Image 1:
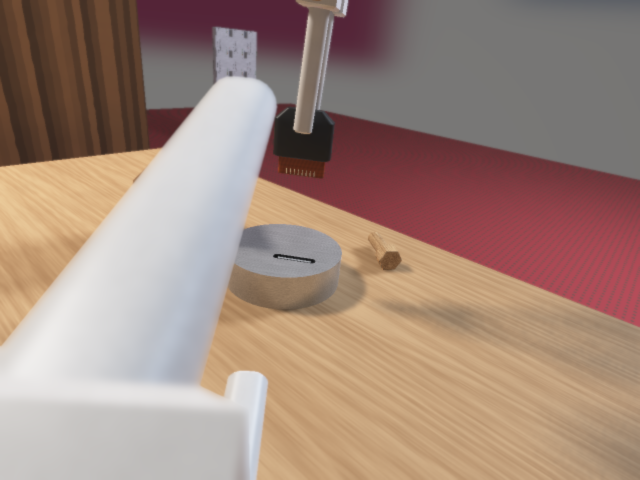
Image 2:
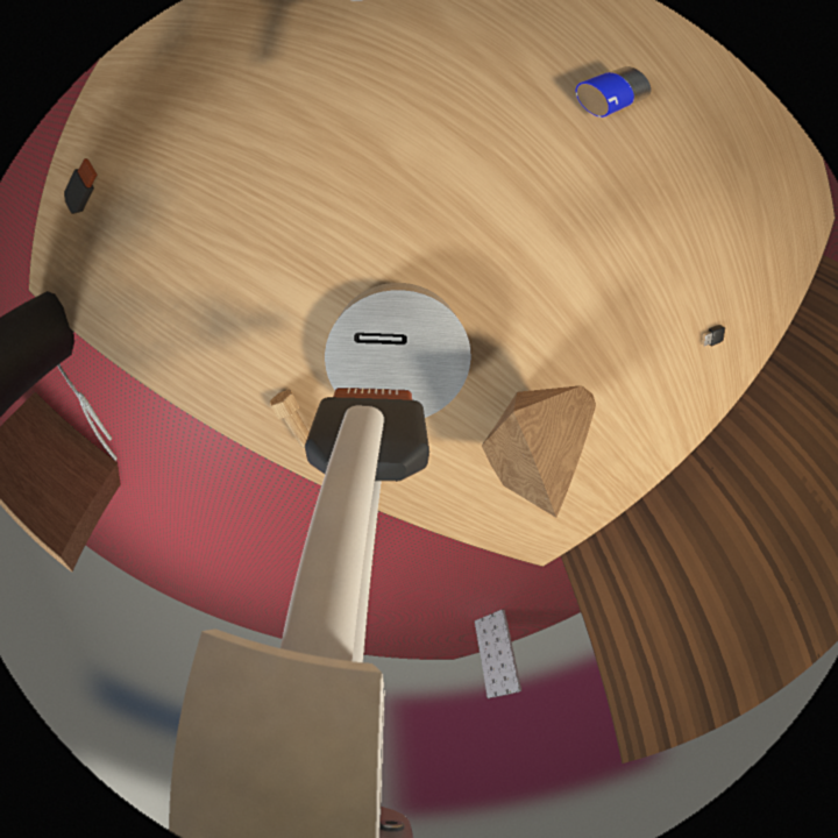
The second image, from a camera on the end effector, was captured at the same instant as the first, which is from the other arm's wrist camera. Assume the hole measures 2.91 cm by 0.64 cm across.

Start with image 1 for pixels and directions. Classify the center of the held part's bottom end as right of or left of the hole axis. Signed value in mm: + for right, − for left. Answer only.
0
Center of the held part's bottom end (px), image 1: (300, 174)
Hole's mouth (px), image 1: (294, 258)
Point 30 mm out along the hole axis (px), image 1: (297, 217)
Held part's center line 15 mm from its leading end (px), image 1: (302, 150)
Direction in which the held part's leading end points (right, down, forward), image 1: [-0.09, 0.90, 0.43]
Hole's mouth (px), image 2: (380, 338)
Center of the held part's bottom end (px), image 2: (373, 394)
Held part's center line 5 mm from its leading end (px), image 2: (372, 402)
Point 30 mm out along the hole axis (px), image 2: (377, 361)
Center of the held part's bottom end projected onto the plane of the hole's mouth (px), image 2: (379, 338)
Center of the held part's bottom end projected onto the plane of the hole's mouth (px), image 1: (294, 258)
